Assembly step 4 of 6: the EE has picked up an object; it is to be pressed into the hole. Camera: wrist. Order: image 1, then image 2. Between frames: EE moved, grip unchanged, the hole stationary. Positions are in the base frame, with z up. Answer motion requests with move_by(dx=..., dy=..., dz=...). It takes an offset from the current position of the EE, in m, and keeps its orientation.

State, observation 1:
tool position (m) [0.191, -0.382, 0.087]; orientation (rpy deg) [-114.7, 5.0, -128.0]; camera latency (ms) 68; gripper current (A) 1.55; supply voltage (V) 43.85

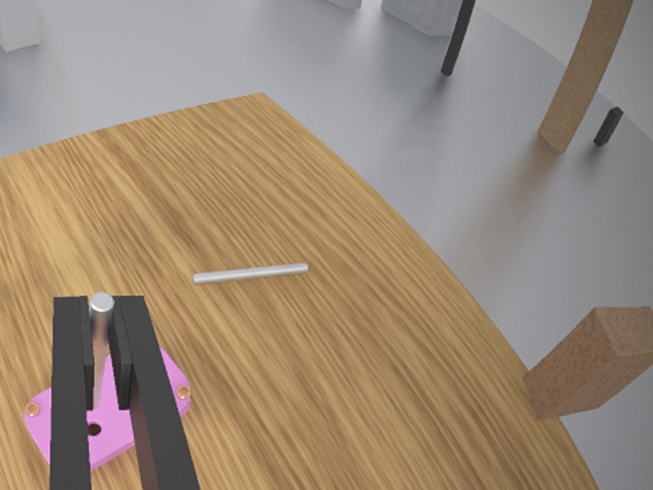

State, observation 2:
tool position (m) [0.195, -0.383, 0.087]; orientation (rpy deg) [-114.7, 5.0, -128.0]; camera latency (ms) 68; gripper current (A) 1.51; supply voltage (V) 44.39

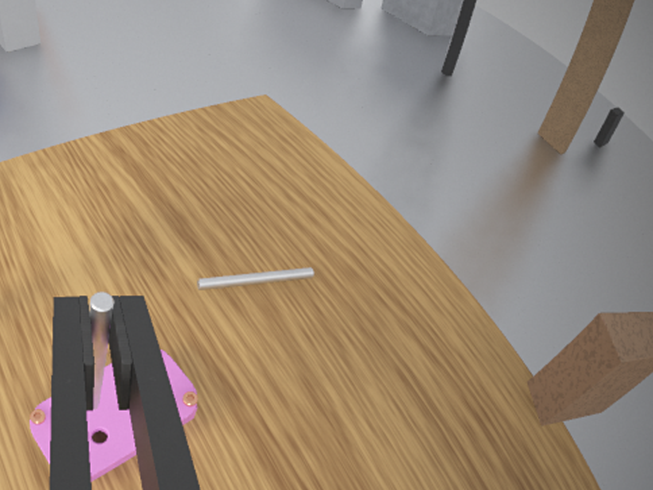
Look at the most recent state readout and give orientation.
[-114.7, 5.0, -128.0]
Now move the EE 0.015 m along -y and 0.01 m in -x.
move_by(dx=-0.010, dy=-0.015, dz=0.000)
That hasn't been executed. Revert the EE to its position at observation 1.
move_by(dx=-0.004, dy=0.001, dz=0.000)
